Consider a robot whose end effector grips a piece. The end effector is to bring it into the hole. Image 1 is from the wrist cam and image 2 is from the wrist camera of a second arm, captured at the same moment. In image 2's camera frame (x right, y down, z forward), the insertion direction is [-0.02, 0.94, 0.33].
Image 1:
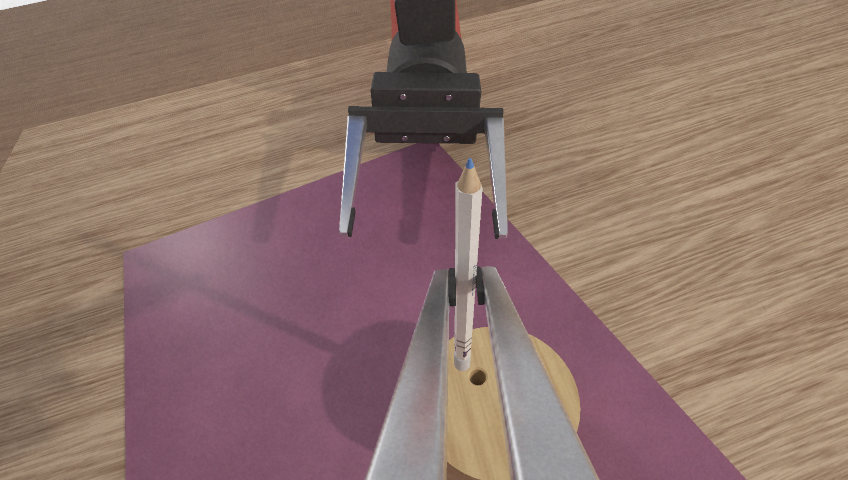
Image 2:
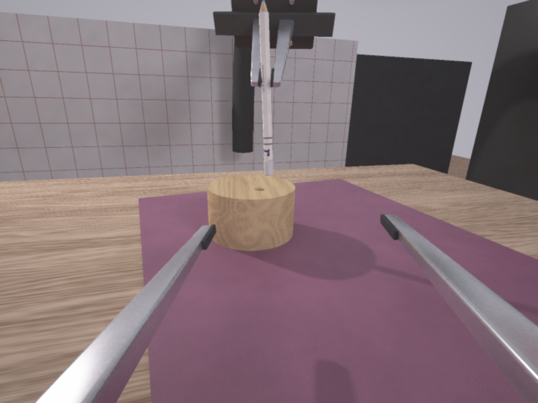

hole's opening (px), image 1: x=477, y=376
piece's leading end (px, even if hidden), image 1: x=462, y=364
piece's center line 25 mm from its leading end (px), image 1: x=463, y=339
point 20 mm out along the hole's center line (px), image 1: x=476, y=356
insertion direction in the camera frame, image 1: [0.11, 0.68, 0.73]
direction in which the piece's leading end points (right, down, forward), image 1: [0.05, 0.63, 0.78]
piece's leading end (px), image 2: x=268, y=175
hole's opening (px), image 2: x=260, y=189
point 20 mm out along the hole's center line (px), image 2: x=260, y=164
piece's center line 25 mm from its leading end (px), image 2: x=267, y=143
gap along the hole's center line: 12.1 mm
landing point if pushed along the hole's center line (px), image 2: x=268, y=189
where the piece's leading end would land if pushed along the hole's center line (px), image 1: x=463, y=376

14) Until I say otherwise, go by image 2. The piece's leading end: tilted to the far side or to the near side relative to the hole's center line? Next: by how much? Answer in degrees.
4° to the near side

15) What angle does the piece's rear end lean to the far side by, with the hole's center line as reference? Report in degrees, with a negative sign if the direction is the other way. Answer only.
+4

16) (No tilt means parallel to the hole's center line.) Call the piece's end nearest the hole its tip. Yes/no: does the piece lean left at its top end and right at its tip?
yes

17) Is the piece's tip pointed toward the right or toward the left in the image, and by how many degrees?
Toward the right, 3°

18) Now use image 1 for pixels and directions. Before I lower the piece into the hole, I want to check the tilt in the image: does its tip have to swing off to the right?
Yes

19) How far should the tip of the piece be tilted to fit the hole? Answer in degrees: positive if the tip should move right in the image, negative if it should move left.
+3°
